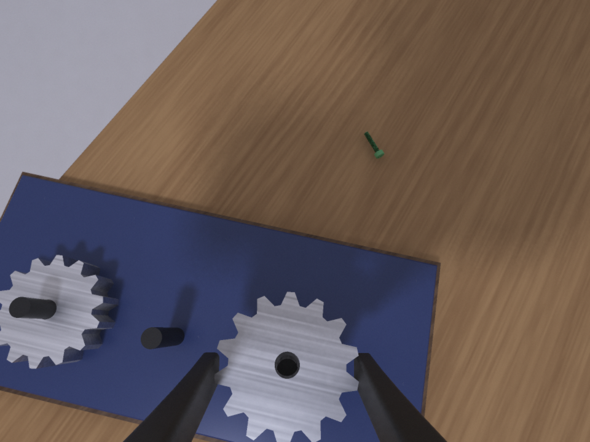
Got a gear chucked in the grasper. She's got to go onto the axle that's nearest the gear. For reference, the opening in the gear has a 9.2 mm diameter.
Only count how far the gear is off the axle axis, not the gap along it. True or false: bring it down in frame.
True
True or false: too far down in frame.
False
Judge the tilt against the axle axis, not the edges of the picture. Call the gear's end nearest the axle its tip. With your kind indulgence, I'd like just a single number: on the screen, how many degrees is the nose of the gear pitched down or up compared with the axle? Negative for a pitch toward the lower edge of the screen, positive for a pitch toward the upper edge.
-3°
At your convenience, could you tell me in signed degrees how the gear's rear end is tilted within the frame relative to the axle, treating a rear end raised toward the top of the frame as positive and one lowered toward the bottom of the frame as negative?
+3°
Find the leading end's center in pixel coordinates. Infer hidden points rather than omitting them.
(287, 363)
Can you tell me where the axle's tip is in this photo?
(287, 370)
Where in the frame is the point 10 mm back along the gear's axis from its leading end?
(287, 364)
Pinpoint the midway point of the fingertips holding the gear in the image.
(286, 367)
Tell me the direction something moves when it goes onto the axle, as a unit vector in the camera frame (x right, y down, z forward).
[-0.02, 0.28, 0.96]
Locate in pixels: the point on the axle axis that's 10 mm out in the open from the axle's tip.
(287, 372)
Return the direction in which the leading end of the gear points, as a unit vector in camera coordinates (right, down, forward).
[-0.02, 0.34, 0.94]
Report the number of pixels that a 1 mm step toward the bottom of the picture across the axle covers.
2.6
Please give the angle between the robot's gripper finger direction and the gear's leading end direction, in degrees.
19
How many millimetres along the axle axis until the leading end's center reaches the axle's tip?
Can't tell exactly when looking along the axis: roughly 1 to 18 mm. A side view would settle it.
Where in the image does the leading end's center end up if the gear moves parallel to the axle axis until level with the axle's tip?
(287, 362)
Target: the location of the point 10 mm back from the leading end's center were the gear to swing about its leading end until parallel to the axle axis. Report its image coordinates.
(287, 366)
